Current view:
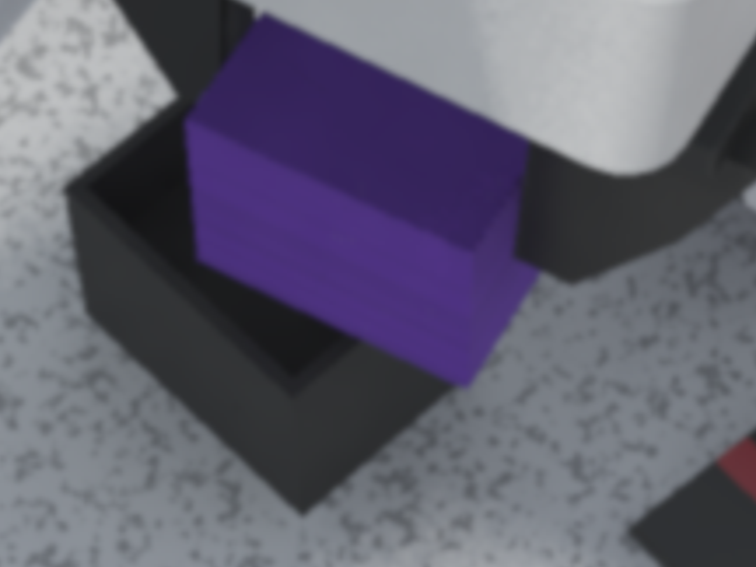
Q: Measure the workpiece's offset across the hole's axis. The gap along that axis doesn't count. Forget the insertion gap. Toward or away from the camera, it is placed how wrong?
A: Too much toward the camera
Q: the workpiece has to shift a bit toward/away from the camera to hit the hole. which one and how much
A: away, 10.6 mm
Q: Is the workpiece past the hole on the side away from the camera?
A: No
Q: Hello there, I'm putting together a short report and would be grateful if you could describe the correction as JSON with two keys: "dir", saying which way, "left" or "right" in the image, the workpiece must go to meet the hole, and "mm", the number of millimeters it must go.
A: {"dir": "left", "mm": 15.7}
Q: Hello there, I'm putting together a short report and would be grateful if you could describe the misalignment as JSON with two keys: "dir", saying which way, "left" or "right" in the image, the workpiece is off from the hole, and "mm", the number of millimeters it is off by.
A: {"dir": "right", "mm": 15.7}
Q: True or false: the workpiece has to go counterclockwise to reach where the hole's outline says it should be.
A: False.
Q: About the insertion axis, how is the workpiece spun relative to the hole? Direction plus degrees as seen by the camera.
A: CCW 17°
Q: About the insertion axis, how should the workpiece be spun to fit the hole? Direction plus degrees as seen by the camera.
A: CW 17°
